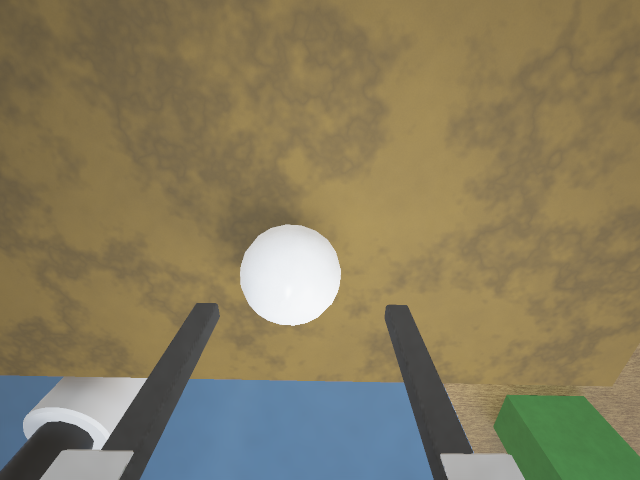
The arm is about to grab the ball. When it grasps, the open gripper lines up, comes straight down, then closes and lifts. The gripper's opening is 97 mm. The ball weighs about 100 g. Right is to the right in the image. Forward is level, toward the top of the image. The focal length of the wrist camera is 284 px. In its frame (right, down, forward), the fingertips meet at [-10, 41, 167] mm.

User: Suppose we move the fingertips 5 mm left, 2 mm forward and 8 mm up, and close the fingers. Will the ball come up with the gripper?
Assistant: No
